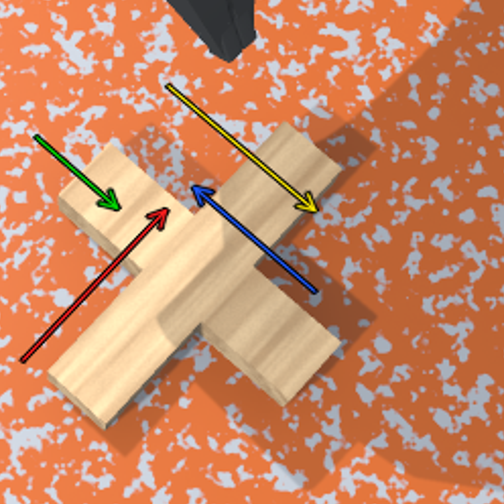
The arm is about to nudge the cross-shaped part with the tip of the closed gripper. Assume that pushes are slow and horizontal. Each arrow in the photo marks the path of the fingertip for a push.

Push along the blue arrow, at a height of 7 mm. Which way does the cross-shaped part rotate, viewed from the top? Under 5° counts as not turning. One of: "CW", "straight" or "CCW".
CCW
